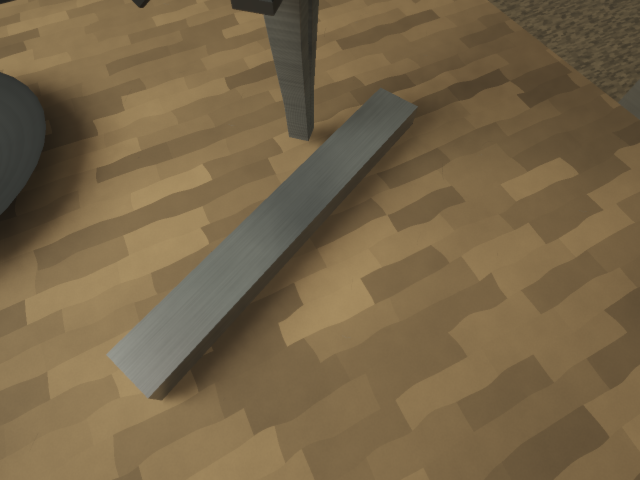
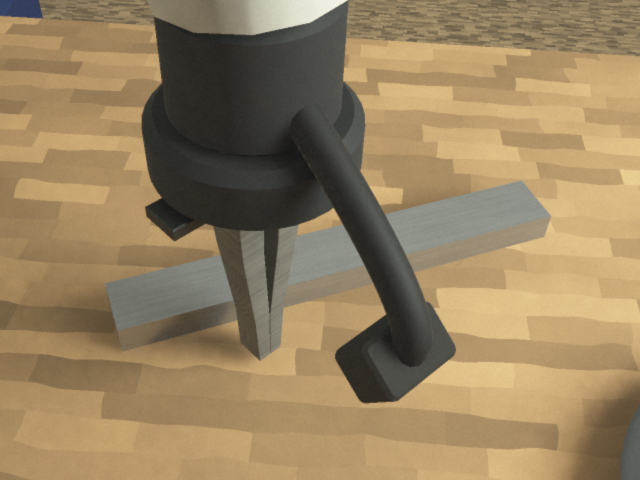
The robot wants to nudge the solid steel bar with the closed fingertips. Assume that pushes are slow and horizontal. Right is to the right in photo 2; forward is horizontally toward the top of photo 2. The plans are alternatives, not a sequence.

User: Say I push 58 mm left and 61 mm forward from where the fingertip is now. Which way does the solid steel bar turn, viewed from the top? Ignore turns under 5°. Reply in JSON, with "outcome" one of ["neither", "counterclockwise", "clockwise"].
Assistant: {"outcome": "clockwise"}

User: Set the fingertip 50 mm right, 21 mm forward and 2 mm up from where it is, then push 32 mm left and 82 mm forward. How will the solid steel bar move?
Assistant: It slides, and turns clockwise by about 25° (seen from above).

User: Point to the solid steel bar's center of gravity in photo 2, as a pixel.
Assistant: (339, 258)
